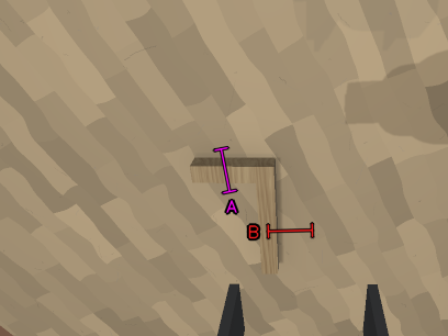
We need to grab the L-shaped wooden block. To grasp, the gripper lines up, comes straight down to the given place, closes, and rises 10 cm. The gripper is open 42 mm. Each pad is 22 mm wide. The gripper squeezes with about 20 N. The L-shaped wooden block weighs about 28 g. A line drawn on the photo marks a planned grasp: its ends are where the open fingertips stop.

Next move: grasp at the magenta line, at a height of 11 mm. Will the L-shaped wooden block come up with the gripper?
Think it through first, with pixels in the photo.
Open fingertips: [221, 149] and [229, 191]
Way in: clear.
The fingers overlap it by 6 mm from their tips.
Width at the pads: 17 mm
Once gripped, the pads press on it head-on.
Weight: about 28 g
Center of mass: [255, 204], 43 mm horizontally from the middle of where it's gripped
The pads can hold that.
Answer: Yes
